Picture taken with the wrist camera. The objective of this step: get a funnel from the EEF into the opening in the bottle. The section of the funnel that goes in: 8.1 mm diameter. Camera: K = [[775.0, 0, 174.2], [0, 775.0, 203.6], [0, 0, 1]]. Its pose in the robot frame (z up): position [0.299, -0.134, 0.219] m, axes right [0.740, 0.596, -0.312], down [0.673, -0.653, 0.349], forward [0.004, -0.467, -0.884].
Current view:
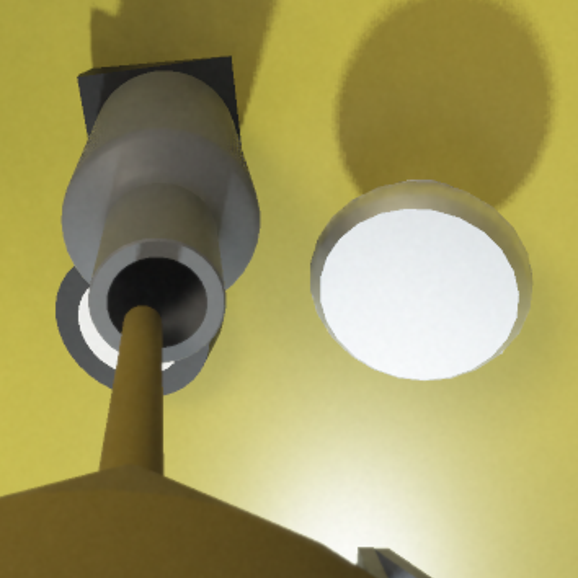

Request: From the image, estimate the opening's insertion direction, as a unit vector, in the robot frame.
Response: [-0.21, -0.23, -0.95]
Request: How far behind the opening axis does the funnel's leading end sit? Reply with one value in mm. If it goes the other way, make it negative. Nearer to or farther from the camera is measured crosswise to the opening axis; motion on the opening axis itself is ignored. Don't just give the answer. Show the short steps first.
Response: Tip at x=142, y=323, opening at x=157, y=303
Gap along the axis ≈ 0.2 mm
Pushed straight in, it lands at x=142, y=322
Its miss has a component of 20.1 px away from the viewer
Scale that way ≈ 5.36 px/mm
Offset = 20.1 / 5.36 = 3.8 mm
So: 3.8
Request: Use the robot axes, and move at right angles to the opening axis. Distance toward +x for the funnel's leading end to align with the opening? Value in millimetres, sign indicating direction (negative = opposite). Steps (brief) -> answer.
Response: Move to the right ≈ 2.2 mm, along [0.78, 0.54, -0.31]
Move away from the viewer ≈ -3.8 mm, along [0.59, -0.81, 0.06]
x: 2.2 × 0.78 + -3.8 × 0.59 = -0.5 mm
So: -0.5
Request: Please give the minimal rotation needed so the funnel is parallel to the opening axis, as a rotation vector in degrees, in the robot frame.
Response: [0, 0, 0]
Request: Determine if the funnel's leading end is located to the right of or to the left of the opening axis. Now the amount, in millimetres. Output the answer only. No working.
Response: 2.2 mm left
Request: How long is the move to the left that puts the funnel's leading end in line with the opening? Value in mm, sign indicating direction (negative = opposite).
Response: -2.2
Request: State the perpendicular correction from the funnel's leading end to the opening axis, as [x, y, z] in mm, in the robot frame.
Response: [-0.5, 4.2, -0.9]
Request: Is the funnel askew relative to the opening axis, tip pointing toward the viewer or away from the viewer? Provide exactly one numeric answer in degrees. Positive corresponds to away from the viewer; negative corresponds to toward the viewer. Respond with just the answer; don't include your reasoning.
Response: 0
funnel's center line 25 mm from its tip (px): x=136, y=408
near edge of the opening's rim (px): x=160, y=257
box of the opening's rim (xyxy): [106, 257, 207, 348]
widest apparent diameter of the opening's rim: 101 px
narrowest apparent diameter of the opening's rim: 91 px
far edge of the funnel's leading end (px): x=141, y=340
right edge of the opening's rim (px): x=207, y=306
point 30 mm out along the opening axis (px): x=152, y=405
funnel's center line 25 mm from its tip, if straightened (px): x=135, y=408
